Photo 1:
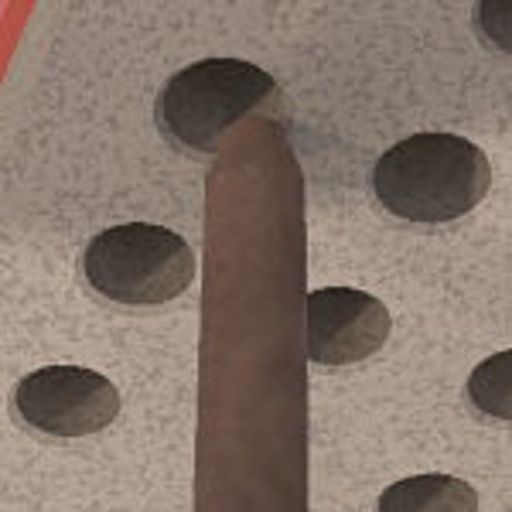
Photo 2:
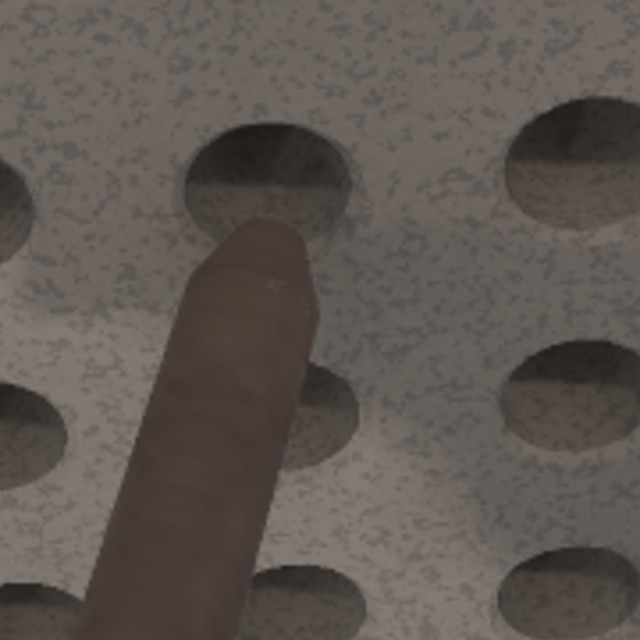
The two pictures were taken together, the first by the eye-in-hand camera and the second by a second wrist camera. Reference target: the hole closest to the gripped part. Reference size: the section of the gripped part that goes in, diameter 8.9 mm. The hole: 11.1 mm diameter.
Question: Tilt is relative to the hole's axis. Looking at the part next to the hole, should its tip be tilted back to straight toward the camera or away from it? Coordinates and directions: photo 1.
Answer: Its tip should be tilted back away from the camera.
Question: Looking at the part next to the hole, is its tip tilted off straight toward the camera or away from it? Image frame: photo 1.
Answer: Its tip is tilted off toward the camera.
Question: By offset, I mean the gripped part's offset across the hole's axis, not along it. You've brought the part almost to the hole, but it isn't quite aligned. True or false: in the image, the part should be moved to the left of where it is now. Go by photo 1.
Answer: True
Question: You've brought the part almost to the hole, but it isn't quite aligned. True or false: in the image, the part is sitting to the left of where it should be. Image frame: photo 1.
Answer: False
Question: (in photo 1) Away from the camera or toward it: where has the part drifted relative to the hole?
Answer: Away from it
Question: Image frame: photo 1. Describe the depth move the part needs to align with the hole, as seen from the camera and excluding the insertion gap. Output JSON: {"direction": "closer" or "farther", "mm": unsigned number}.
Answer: {"direction": "closer", "mm": 1.3}
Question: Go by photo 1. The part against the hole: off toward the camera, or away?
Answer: away
